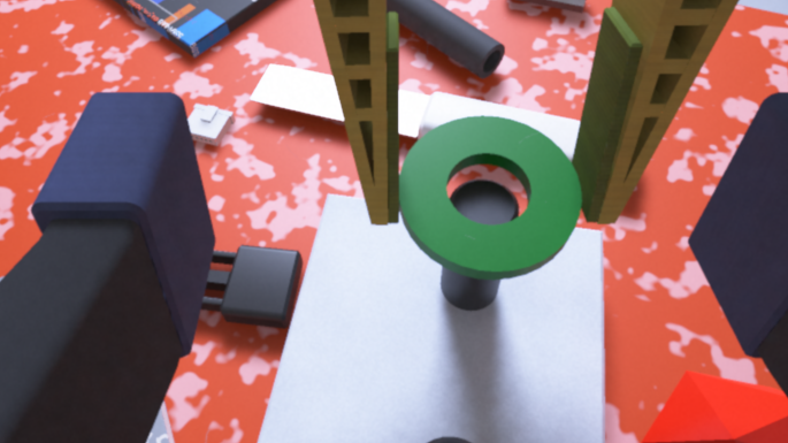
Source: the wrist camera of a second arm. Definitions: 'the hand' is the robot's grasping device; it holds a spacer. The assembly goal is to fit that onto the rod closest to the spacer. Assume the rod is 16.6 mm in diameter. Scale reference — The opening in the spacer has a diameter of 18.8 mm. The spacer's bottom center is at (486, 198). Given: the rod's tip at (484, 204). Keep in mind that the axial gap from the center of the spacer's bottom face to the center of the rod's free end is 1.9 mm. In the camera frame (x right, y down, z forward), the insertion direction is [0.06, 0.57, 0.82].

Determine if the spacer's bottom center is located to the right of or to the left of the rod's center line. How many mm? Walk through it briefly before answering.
Bottom at (486, 198), rod at (484, 204)
Gap along the axis ≈ 1.9 mm
Pushed straight on, it lands at (485, 203)
Its miss has a component of 0.8 px to the right
Scale that way ≈ 4.35 px/mm
Offset = 0.8 / 4.35 = 0.2 mm
Final answer: right, 0.2 mm
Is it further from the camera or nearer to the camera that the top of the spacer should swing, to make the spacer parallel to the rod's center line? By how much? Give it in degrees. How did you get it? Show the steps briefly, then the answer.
Bottom at (486, 198)
10 mm back along its center line: (491, 175)
If it were straight, that would be at (490, 172)
The difference has a component of 2.7 px nearer to the camera
At about 3.66 px/mm, that's 2.7 / 3.66 = 0.7 mm
Its top leans asin(0.7 / 10) = 4° that way, so its bottom points further from the camera
Final answer: further, 4 deg
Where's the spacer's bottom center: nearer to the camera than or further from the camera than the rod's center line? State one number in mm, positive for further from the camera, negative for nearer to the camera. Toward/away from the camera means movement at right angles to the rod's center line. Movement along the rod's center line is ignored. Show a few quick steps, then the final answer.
Bottom at (486, 198), rod at (484, 204)
Gap along the axis ≈ 1.9 mm
Pushed straight on, it lands at (485, 203)
Its miss has a component of 1.7 px further from the camera
Scale that way ≈ 3.52 px/mm
Offset = 1.7 / 3.52 = 0.5 mm
Final answer: +0.5
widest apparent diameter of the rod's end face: 62 px
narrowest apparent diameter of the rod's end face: 50 px
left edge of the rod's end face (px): (453, 199)
